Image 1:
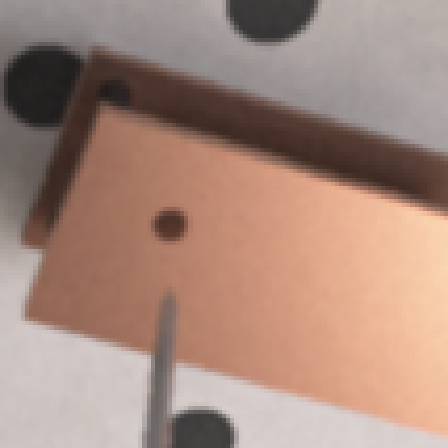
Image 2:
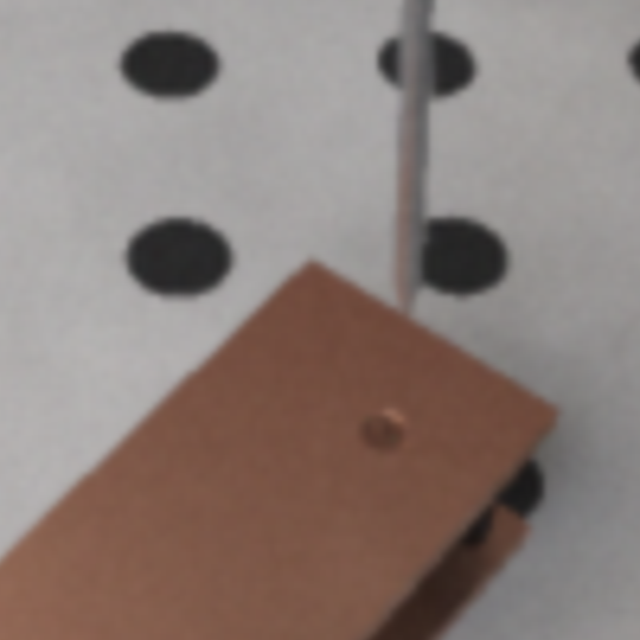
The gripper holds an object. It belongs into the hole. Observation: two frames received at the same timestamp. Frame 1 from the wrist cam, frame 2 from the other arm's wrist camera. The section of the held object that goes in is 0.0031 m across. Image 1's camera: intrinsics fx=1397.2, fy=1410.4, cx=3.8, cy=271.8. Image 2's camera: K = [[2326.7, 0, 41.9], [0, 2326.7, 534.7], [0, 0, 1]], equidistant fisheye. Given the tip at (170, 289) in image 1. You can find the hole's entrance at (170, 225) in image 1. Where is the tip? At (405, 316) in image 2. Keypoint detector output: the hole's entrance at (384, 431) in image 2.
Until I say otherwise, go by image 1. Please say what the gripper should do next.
Swing the object's back end 10° to the right and 4° nearer to the camera, pivoting on its tip. Shift the object 1.8 mm to the right. Then slide it straight in.

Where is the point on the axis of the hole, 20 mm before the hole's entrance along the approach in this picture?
(185, 296)

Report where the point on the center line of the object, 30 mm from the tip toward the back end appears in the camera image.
(155, 440)

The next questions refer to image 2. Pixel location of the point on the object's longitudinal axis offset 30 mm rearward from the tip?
(415, 83)

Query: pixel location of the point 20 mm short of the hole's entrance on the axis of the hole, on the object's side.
(401, 317)

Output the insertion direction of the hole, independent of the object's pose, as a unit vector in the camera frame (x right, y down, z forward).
[0.03, 0.57, 0.82]

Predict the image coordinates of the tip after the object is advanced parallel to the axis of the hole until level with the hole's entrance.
(390, 419)

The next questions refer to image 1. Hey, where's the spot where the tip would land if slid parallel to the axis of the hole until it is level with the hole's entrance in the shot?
(157, 225)

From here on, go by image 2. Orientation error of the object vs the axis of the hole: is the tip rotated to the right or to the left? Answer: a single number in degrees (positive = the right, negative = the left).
4

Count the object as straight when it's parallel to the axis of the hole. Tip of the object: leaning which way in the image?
Right
